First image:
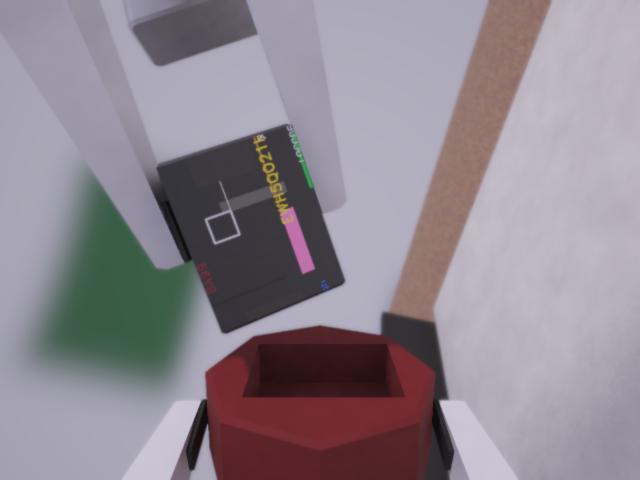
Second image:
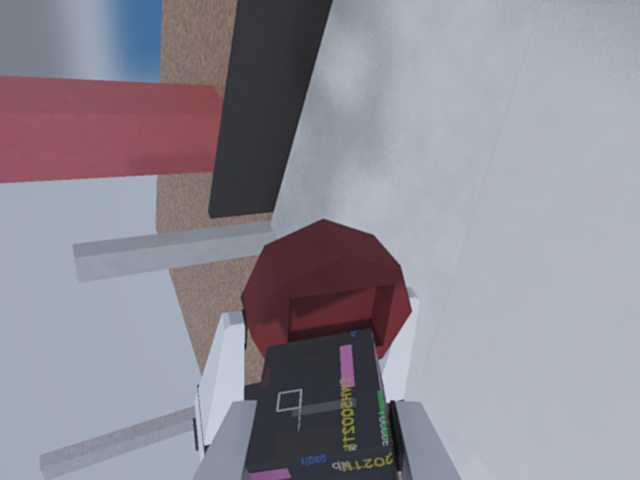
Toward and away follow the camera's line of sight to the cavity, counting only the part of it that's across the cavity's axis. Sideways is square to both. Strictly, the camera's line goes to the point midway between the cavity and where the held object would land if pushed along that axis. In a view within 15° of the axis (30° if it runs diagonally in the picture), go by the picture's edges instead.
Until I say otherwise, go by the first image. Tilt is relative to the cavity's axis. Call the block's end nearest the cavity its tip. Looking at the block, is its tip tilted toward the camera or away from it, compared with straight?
toward
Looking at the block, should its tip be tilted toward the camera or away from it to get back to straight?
away
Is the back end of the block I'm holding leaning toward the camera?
No.
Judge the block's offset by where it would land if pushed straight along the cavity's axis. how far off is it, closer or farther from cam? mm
farther, 2.3 mm
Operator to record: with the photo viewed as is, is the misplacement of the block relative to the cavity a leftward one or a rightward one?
Leftward
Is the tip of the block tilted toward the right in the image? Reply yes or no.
yes
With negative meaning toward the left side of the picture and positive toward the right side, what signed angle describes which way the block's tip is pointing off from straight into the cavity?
+19°
